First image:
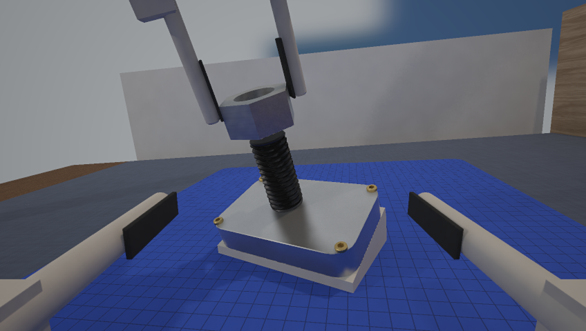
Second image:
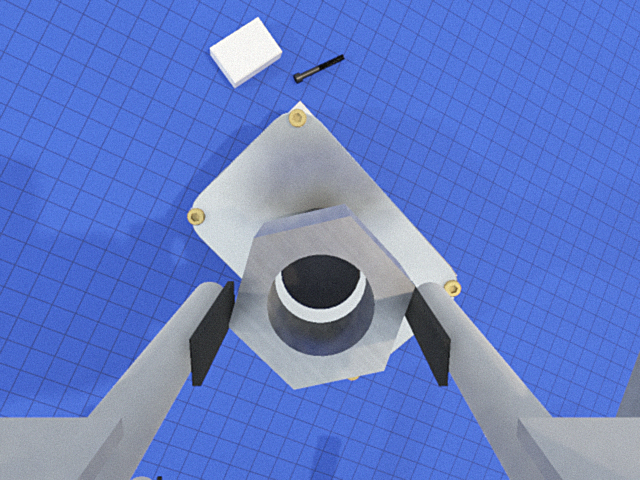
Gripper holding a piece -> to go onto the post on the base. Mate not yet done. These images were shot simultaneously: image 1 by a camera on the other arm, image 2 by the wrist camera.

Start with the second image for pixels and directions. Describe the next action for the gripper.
It's lined up and straight, so guide it straight on.
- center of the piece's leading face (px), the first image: (263, 126)
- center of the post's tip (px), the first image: (266, 135)
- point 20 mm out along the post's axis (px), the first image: (257, 105)
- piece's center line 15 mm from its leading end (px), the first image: (256, 103)
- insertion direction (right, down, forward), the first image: [0.24, 0.86, 0.44]
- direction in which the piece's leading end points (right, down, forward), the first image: [0.24, 0.87, 0.44]
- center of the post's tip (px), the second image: (320, 273)
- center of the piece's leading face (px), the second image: (320, 280)
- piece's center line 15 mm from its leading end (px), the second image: (320, 298)
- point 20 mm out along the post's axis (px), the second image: (320, 296)
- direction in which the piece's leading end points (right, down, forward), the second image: [0.00, -0.21, 0.98]
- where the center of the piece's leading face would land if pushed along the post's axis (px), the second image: (320, 273)
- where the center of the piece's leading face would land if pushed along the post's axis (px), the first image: (266, 136)
